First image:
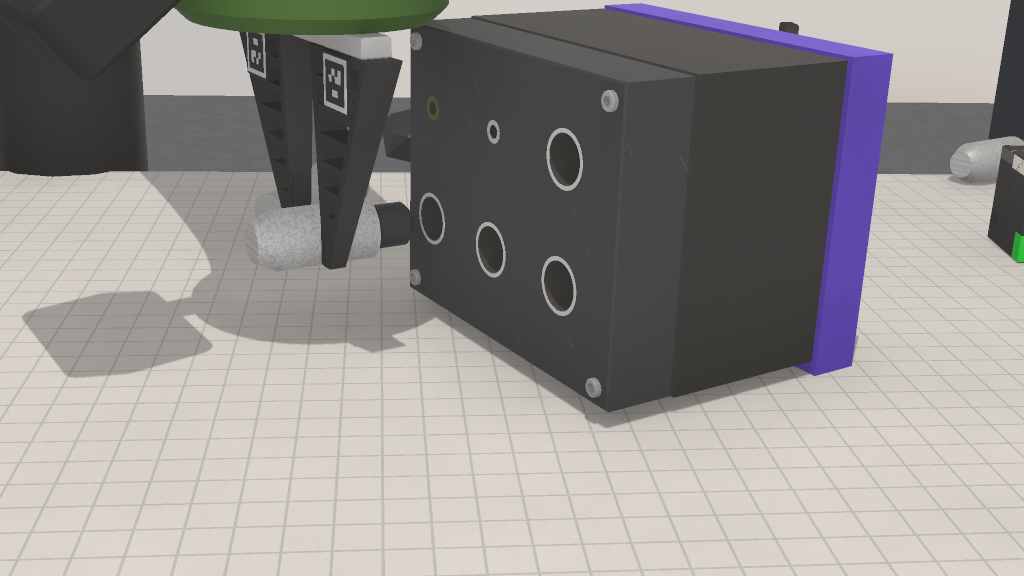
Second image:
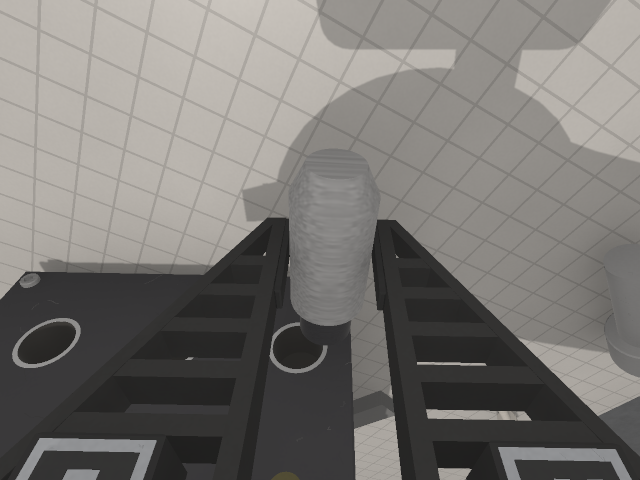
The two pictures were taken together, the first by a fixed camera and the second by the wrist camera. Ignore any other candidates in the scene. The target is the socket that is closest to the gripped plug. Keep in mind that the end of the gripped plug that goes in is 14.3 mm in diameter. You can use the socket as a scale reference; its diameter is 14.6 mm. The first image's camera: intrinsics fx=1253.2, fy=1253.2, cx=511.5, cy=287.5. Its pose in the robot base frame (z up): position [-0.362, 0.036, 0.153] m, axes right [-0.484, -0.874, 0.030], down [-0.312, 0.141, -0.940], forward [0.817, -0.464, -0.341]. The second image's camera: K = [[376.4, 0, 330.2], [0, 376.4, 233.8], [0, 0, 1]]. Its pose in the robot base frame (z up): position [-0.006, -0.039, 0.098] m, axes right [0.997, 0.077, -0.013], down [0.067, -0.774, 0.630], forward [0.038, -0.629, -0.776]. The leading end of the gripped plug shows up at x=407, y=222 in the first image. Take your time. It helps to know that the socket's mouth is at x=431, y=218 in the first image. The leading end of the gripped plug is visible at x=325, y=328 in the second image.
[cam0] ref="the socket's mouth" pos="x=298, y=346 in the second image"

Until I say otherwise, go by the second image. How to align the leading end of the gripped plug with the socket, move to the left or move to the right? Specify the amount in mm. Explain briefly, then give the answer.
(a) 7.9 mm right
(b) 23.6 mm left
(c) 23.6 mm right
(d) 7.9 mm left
Tip at x=325, y=328, socket at x=298, y=346
Gap along the axis ≈ 4.9 mm
Pushed straight in, it lands at x=324, y=338
Its miss has a component of 27.1 px to the right
Scale that way ≈ 3.42 px/mm
Offset = 27.1 / 3.42 = 7.9 mm
So: d
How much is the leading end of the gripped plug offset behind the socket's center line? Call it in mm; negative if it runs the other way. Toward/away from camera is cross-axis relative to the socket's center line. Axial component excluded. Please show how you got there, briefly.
The second image: tip at x=325, y=328, socket at x=298, y=346
The first image: tip at x=407, y=222, socket at x=431, y=218
Let g be the gap along the axis, d the offset away from the second image's camera, and s the offset to the right in the second image
s ≈ 7.9 mm
In the second image it looks 4.1 mm out along the axis: 0.57 g + 0.82 d - 0.05 s = 4.1
In the first image it looks 8.2 mm out along the axis: 0.88 g + 0.12 d + 0.45 s = 8.2
Solving: g = 5.0 mm, d = 2.0 mm
So: 2.0
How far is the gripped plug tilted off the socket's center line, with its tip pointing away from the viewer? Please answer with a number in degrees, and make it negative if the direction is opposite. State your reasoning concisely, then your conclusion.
Tip at x=325, y=328
50 mm back along its center line: x=335, y=177
If it were straight, that would be at x=326, y=177
The difference has a component of 0.4 px toward the viewer
At about 2.53 px/mm, that's 0.4 / 2.53 = 0.2 mm
Its back end leans asin(0.2 / 50) = 0° that way
So: 0
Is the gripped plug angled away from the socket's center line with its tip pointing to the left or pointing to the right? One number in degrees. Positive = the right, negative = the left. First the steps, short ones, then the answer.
Tip at x=325, y=328
50 mm back along its center line: x=335, y=177
If it were straight, that would be at x=326, y=177
The difference has a component of 9.6 px to the right
At about 4.89 px/mm, that's 9.6 / 4.89 = 2.0 mm
Its back end leans asin(2.0 / 50) = 2° that way, so its tip points to the left
So: -2
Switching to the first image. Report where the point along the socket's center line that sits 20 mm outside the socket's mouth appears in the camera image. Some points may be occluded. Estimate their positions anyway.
x=376, y=226
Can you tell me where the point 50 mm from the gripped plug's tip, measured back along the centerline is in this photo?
x=261, y=242
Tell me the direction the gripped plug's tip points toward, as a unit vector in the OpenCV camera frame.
[0.86, -0.15, 0.48]
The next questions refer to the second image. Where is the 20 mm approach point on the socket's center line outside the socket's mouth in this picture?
x=294, y=300
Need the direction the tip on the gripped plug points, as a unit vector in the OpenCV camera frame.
[-0.05, 0.78, 0.63]
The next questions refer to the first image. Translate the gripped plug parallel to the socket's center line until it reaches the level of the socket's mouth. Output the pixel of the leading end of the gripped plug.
x=420, y=220
